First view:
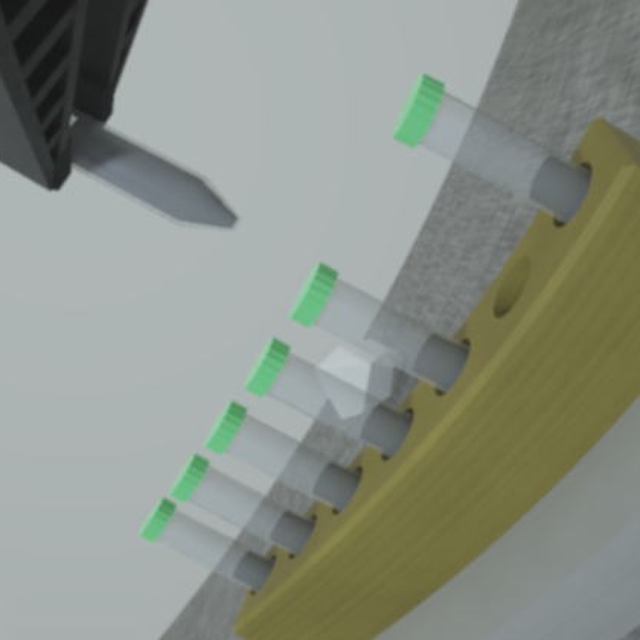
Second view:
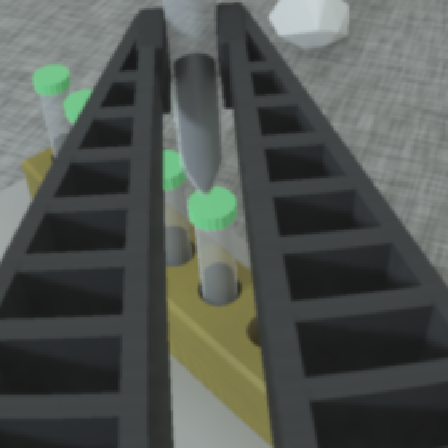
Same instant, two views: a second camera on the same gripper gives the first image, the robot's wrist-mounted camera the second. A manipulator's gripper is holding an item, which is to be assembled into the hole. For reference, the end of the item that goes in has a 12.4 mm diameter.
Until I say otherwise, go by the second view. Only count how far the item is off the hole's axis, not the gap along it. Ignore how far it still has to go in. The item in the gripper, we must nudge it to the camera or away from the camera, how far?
To the camera, 1.4 mm.
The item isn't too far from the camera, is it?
Yes, it is.
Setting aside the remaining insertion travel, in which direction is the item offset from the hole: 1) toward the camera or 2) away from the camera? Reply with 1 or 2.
2
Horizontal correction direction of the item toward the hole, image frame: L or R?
R
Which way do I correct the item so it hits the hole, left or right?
right
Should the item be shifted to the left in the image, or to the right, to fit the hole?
It should be shifted to the right.
